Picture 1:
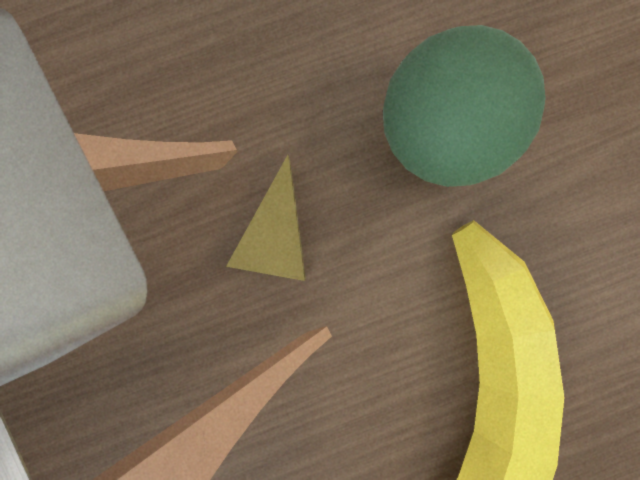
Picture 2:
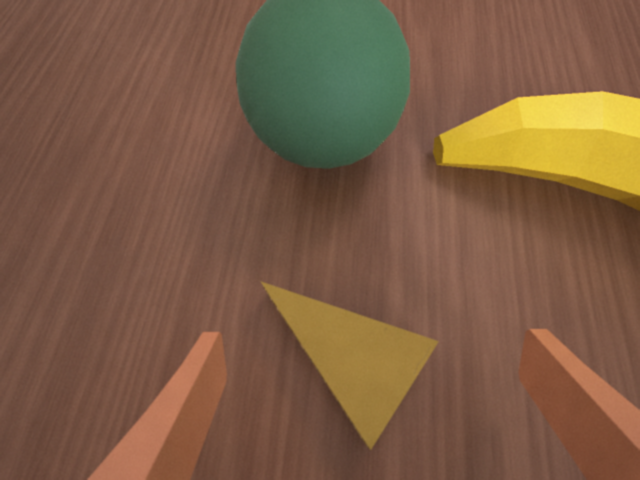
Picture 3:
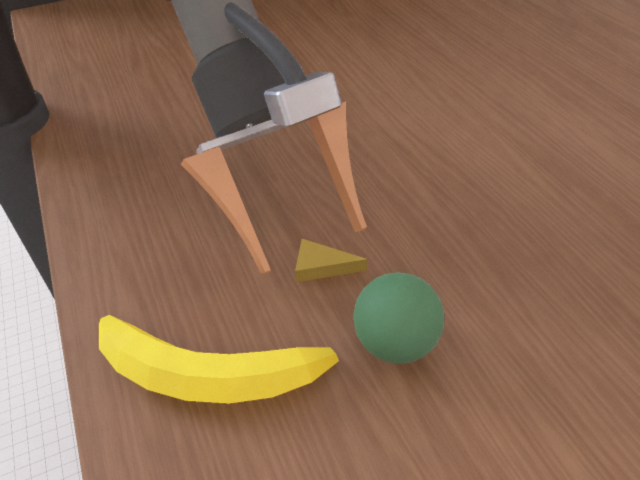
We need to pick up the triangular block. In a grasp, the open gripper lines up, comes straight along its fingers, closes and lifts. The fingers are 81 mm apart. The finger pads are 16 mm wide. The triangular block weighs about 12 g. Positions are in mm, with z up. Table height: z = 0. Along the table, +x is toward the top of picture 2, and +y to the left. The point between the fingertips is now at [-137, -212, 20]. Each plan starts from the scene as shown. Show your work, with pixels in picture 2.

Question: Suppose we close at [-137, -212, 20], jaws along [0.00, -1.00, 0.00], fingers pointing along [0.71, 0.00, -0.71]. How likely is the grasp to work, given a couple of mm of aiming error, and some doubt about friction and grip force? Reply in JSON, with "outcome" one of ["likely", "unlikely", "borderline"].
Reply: Open fingertips: [224, 354] and [521, 352]
Their height above the table: 20 mm
Way in: clear.
Between the pads: nothing. They close 1 mm short of it.
Answer: {"outcome": "unlikely"}

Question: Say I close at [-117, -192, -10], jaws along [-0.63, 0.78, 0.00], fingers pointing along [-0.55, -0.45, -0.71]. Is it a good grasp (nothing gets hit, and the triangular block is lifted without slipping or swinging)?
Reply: Open fingertips: [213, 385] and [385, 247]
Their height above the table: -10 mm
Way in: a finger hits the ball at [262, 6].
Answer: No.
